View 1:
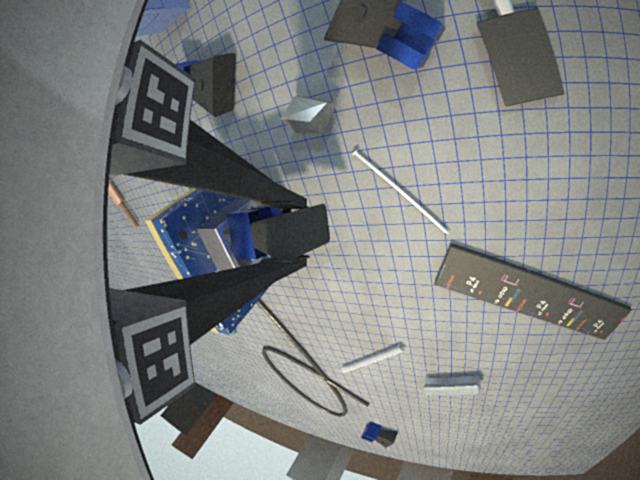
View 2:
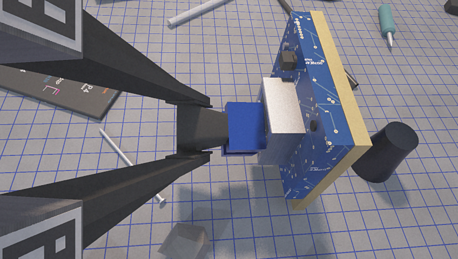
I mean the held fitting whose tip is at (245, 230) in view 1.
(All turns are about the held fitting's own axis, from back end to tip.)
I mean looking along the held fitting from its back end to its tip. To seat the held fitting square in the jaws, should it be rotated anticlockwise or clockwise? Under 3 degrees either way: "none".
Clockwise
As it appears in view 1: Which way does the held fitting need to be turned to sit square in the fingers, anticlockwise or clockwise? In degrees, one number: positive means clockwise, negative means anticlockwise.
13
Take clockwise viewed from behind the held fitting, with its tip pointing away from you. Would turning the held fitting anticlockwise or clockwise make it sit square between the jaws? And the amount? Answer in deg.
Clockwise, 13 degrees
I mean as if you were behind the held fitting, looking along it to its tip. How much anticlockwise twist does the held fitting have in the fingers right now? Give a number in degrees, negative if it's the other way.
13
